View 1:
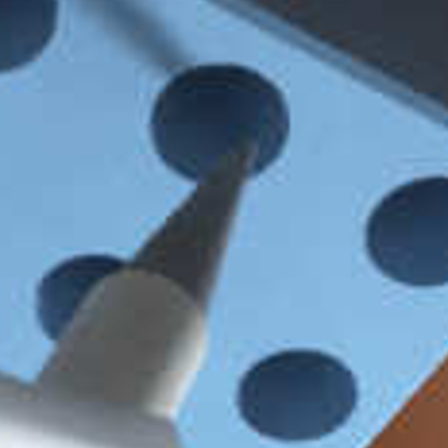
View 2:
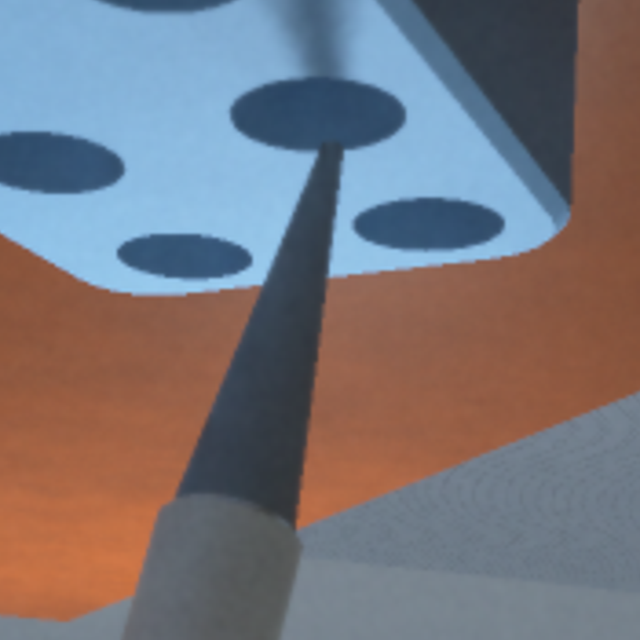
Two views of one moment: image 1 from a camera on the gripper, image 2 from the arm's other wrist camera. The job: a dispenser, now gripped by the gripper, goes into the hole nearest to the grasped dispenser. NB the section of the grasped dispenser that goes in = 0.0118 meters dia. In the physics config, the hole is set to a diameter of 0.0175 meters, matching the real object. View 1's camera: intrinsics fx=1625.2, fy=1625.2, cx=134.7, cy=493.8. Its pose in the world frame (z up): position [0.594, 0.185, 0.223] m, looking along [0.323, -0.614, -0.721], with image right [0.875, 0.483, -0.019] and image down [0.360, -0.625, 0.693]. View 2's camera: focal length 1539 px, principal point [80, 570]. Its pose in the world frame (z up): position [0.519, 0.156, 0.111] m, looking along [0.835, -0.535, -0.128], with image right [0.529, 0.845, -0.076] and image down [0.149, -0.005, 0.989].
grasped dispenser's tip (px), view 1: [246, 146]
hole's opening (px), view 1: [219, 126]
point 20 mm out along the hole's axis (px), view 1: [222, 217]
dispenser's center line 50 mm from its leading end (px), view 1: [126, 360]
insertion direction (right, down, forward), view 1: [0.02, -0.69, 0.72]
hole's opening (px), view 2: [317, 116]
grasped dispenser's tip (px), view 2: [332, 147]
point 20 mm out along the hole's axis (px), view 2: [305, 311]
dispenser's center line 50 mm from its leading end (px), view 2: [212, 594]
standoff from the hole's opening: 1.7 mm
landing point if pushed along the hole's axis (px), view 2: [333, 131]
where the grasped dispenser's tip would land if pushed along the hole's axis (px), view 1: [246, 139]

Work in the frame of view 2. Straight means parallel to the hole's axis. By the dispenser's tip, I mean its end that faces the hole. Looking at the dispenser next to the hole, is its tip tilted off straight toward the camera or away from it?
Its tip is tilted off away from the camera.

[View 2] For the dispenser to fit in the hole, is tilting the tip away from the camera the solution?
No

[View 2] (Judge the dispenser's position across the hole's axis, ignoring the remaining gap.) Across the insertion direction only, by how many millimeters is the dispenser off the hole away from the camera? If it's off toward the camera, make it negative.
+3.5 mm

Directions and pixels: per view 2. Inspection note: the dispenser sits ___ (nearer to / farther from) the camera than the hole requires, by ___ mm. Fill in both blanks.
Farther from, 3.5 mm

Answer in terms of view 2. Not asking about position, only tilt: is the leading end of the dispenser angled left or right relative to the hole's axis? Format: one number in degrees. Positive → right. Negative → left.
9.8

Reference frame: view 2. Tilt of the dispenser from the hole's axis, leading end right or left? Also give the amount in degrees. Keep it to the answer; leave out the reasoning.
right, 9.8°

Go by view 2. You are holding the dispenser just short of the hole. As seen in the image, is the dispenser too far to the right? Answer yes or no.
Yes

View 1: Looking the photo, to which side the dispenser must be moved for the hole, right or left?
Left
